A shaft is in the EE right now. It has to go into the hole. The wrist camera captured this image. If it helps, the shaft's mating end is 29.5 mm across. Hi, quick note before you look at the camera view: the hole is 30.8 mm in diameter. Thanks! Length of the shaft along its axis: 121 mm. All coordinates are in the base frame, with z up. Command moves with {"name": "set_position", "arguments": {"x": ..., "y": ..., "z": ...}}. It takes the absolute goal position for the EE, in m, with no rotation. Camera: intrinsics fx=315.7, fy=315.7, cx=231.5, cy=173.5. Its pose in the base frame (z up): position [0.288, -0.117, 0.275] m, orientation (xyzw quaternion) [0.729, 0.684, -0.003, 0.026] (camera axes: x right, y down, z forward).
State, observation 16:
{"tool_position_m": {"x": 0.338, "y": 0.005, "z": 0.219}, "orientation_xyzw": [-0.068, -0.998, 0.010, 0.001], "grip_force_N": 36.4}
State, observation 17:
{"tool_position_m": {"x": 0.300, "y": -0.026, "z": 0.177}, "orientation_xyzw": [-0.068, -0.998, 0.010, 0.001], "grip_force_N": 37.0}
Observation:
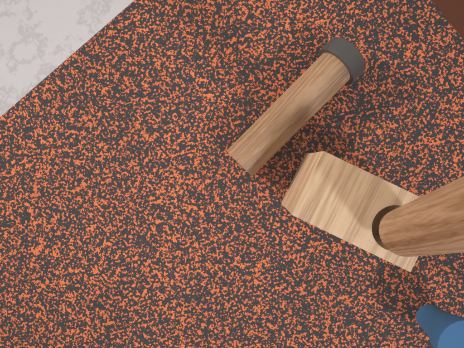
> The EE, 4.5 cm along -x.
{"name": "set_position", "arguments": {"x": 0.255, "y": -0.026, "z": 0.177}}

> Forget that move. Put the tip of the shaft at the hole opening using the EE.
{"name": "set_position", "arguments": {"x": 0.300, "y": -0.026, "z": 0.165}}
